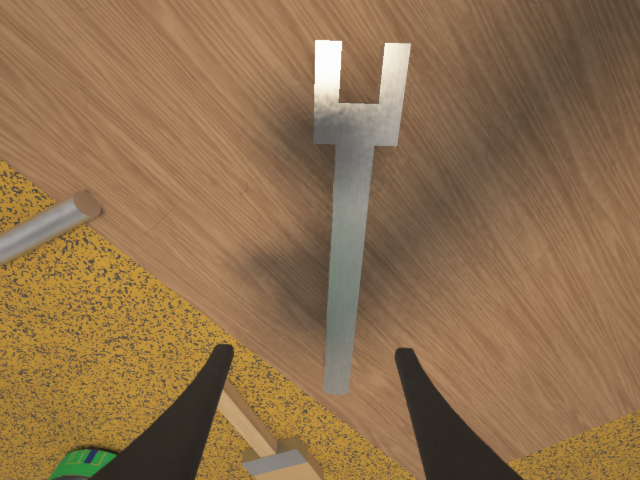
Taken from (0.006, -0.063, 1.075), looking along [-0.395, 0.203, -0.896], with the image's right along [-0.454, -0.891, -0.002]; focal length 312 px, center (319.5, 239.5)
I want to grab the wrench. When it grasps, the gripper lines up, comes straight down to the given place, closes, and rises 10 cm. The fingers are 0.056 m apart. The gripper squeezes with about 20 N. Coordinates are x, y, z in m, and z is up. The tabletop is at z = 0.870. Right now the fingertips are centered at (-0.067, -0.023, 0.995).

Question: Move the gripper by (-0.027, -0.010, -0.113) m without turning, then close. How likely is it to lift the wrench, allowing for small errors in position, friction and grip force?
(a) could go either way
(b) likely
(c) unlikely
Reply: a
